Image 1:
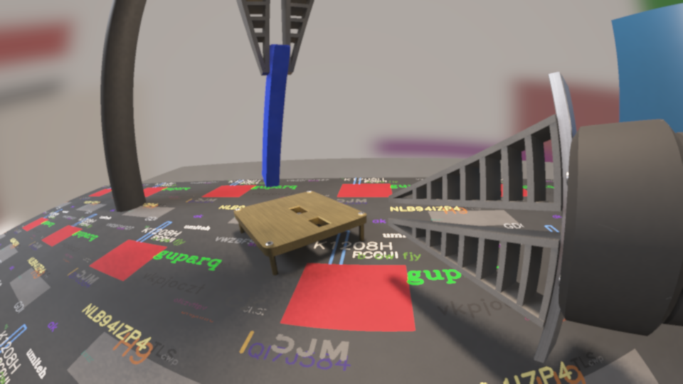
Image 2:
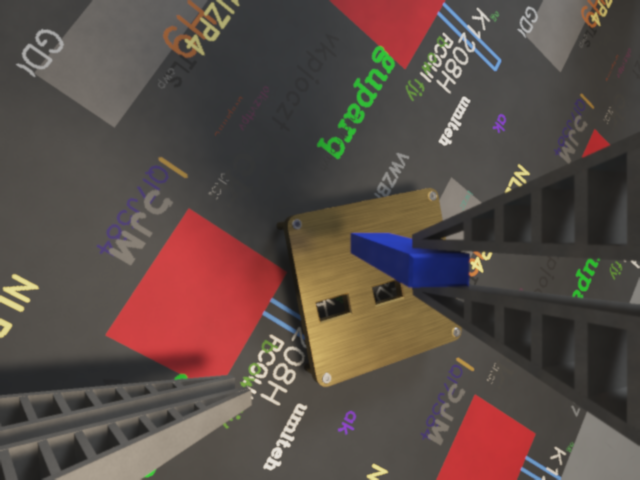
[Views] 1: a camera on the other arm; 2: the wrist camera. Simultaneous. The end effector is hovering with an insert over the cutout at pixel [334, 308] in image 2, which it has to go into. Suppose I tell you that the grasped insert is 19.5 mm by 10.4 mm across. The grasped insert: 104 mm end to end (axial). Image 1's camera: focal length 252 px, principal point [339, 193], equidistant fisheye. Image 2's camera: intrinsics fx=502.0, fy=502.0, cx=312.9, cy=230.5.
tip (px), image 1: [270, 181]
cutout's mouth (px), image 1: [318, 221]
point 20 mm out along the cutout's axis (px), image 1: [317, 200]
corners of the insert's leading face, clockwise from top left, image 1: [263, 176], [273, 175], [277, 186], [267, 187]
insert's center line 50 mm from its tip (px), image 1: [272, 120]
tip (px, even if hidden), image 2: [368, 242]
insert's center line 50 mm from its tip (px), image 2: [394, 252]
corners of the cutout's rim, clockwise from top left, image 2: [316, 302], [347, 294], [350, 312], [320, 322]
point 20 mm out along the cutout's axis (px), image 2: [350, 312]
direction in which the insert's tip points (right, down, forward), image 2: [-0.10, -0.06, 0.99]
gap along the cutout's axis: 44 mm
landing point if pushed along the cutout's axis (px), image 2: [331, 242]
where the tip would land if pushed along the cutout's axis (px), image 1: [277, 230]

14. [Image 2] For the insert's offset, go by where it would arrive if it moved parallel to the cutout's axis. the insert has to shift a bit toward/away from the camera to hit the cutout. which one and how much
away, 7 mm

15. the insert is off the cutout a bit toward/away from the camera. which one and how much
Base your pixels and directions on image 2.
toward, 7 mm

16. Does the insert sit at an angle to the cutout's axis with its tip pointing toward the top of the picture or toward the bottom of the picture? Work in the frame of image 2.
up

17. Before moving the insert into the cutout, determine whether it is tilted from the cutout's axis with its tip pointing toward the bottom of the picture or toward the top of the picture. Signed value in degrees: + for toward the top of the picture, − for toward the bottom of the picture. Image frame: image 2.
7

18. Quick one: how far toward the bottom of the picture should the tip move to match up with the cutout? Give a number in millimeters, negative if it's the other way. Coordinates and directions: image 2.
38

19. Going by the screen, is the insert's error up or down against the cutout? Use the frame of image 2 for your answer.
The error is up on the screen.

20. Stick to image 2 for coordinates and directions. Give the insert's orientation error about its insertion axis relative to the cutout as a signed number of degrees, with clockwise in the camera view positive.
11°

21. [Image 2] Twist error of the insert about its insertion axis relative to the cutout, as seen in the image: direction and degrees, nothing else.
clockwise 11°

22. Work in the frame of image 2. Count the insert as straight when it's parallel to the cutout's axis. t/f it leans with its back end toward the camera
true

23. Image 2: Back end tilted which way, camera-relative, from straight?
Toward the camera.
